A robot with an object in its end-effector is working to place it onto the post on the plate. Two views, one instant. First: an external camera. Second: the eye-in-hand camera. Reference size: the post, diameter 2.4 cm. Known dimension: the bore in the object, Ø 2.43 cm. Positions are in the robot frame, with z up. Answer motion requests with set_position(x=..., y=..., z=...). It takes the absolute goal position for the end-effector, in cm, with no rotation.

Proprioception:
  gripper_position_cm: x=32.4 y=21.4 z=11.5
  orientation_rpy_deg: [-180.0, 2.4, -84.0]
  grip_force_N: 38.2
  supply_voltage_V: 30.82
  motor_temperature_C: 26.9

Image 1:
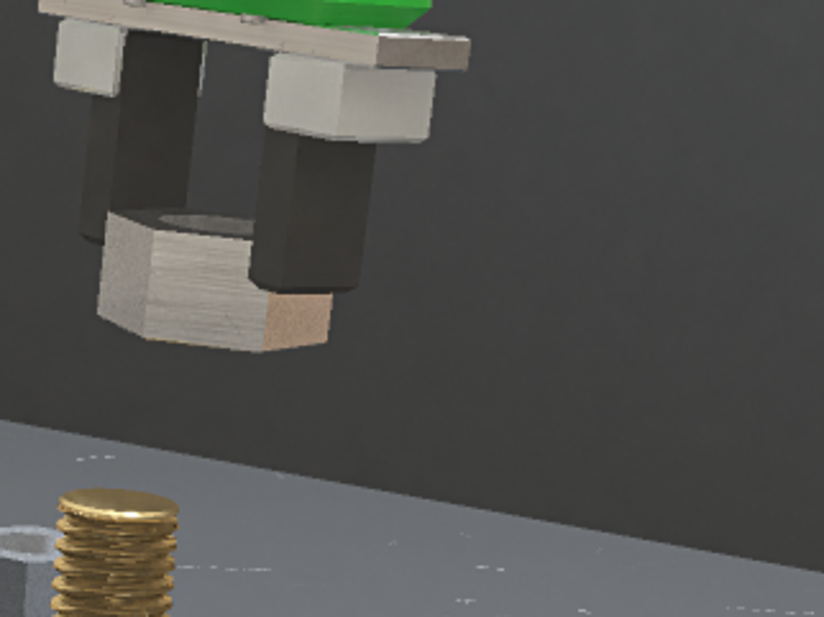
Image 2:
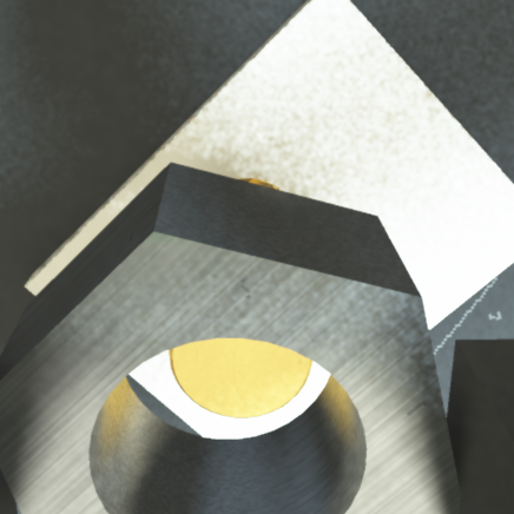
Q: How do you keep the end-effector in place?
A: set_position(x=32.4, y=21.4, z=11.5)
